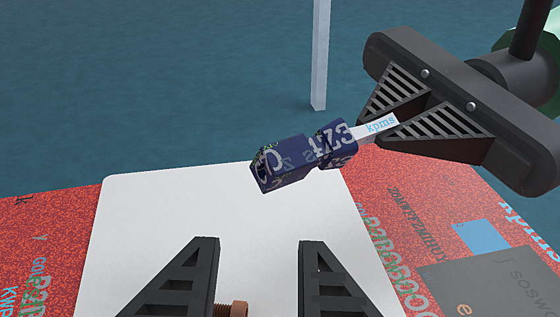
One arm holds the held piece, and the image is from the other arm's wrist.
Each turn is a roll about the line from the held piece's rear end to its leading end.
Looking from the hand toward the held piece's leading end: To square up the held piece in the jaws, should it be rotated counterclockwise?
No
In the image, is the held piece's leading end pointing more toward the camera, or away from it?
Toward
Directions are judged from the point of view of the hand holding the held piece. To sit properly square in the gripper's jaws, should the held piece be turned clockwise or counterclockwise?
Clockwise
